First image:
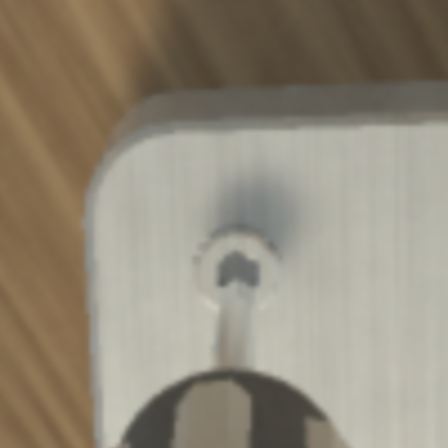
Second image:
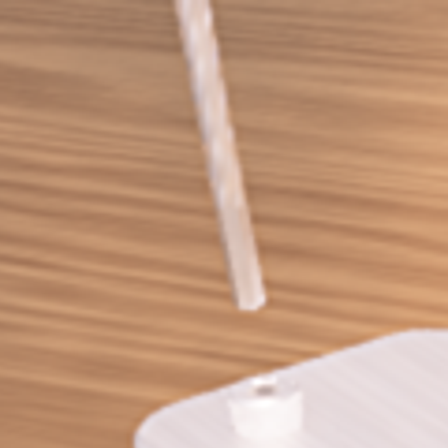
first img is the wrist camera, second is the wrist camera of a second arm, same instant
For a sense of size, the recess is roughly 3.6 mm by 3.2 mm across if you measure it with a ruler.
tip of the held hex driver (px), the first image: [237, 298]
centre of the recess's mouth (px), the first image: [237, 274]
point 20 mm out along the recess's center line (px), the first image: [238, 315]
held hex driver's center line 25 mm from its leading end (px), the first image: [235, 356]
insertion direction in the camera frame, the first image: [0.00, -0.38, 0.93]
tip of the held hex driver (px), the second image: [249, 305]
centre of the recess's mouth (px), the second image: [263, 388]
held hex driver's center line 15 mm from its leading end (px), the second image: [220, 149]
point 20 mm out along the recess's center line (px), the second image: [226, 187]
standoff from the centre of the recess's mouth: 8.7 mm
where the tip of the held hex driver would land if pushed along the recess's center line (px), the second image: [265, 389]
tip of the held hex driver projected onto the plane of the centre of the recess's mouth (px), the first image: [236, 281]
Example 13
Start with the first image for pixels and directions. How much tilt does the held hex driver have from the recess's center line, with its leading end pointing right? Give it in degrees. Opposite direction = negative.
1
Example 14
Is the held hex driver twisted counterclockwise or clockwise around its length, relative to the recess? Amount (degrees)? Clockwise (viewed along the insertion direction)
Can't tell exactly from this view: probably between 16 deg clockwise and 12 deg counterclockwise. A closer look or another angle would help.
